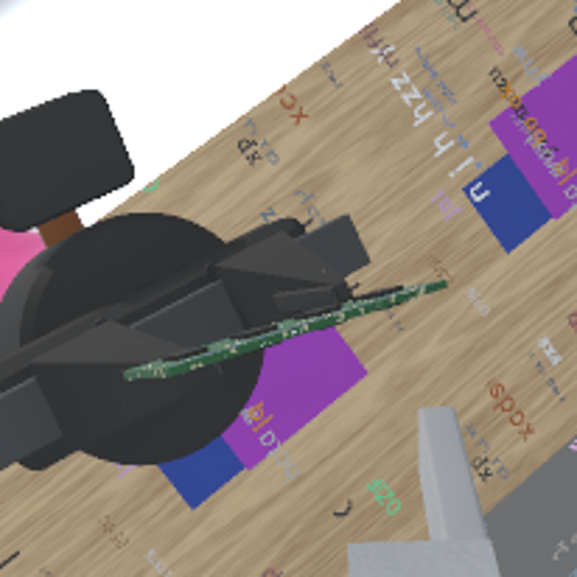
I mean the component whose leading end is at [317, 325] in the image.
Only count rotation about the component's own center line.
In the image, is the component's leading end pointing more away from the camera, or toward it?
Toward

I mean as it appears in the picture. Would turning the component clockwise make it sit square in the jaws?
No

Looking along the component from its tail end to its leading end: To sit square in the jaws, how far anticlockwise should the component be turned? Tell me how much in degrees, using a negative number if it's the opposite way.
-11

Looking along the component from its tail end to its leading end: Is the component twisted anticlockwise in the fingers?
Yes

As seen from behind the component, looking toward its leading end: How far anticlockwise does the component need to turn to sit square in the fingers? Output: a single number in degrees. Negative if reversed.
-11
